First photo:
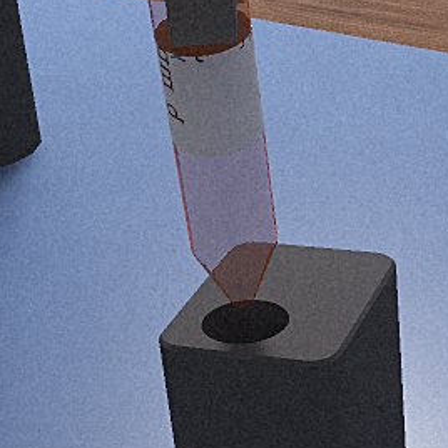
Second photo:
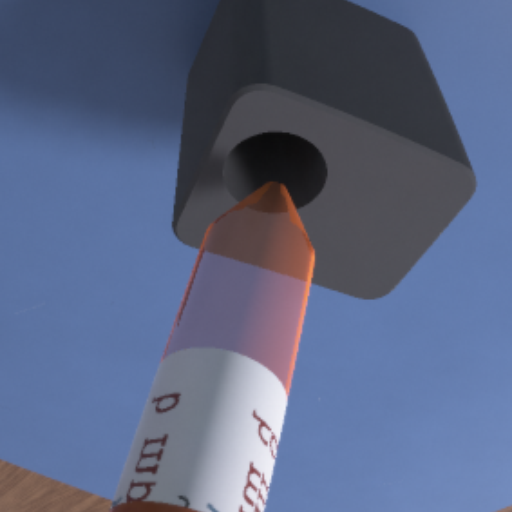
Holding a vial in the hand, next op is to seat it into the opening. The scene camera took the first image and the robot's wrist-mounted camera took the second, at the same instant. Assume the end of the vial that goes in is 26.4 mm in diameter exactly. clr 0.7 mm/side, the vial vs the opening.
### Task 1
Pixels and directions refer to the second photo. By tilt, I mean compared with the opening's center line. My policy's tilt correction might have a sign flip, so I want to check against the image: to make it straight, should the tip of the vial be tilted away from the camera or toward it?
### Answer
The tip should be tilted toward the camera.
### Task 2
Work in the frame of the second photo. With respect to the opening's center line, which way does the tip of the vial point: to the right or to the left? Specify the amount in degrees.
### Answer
right, 11°
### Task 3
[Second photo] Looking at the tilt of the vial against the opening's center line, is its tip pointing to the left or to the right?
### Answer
right
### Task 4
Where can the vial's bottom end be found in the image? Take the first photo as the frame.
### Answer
(242, 301)
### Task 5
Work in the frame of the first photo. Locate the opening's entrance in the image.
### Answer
(245, 321)
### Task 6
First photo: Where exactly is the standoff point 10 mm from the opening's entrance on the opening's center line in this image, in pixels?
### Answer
(242, 293)
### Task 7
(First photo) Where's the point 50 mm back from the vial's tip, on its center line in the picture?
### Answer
(223, 170)
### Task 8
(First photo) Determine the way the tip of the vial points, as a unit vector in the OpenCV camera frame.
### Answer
[0.09, 0.73, 0.67]
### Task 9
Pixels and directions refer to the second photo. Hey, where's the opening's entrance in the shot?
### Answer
(275, 174)
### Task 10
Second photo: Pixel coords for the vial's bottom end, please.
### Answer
(275, 191)
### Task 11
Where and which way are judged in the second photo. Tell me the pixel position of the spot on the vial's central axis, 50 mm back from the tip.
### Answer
(235, 337)
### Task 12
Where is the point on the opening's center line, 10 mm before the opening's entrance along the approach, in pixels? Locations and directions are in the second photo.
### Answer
(276, 198)
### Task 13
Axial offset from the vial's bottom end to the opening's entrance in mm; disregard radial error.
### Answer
7.5 mm
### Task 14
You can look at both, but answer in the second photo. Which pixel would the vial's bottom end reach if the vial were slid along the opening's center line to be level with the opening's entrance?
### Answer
(273, 174)
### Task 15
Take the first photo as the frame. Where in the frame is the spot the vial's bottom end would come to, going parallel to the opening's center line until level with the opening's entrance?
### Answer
(245, 321)
